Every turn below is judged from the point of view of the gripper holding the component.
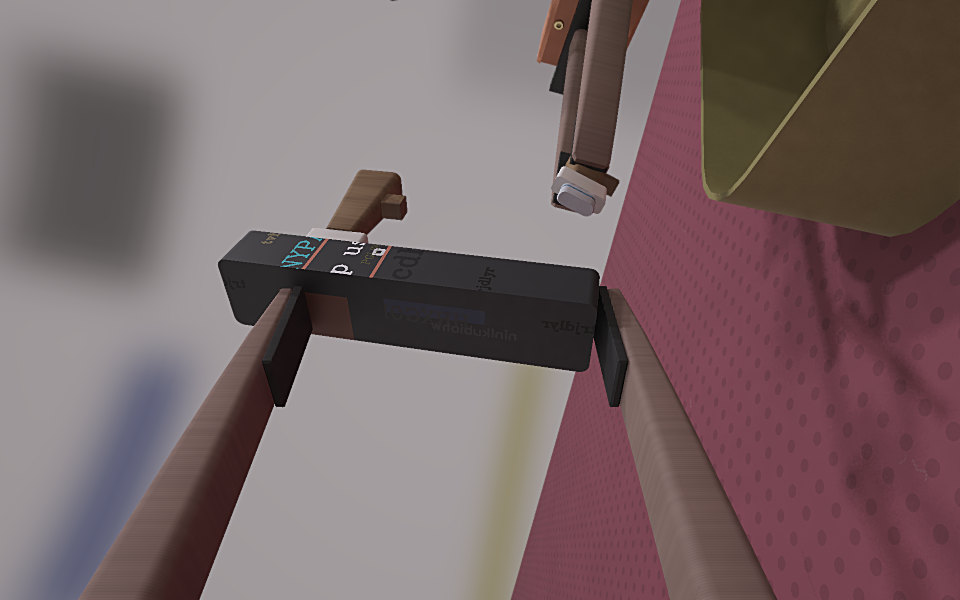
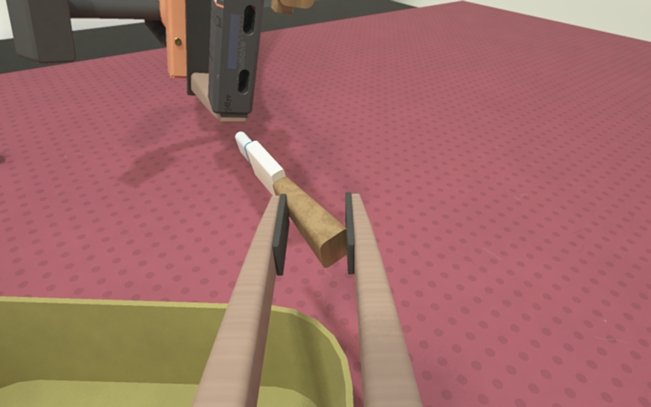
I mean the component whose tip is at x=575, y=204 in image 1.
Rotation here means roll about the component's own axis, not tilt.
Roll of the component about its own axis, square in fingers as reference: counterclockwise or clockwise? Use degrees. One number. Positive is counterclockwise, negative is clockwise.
+4
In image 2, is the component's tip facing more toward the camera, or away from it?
away
